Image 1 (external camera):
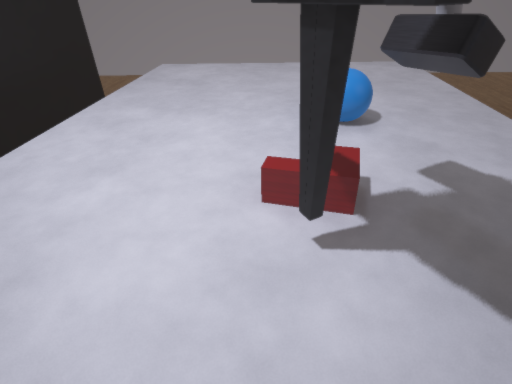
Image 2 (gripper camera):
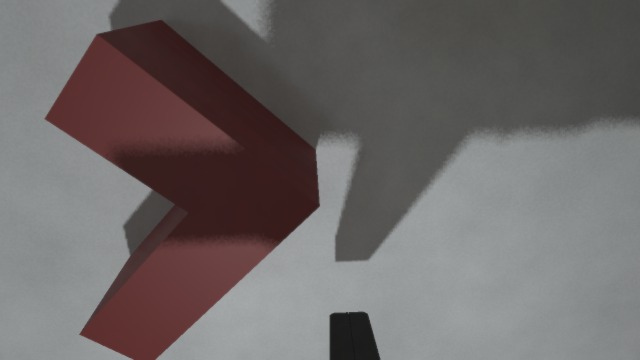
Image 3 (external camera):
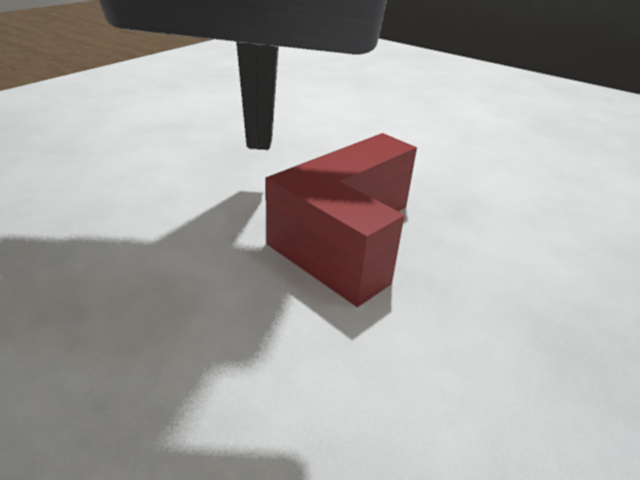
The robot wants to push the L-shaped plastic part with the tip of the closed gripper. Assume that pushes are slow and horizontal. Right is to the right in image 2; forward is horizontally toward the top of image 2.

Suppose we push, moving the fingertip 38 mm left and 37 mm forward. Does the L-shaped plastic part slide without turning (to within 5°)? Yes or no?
Yes
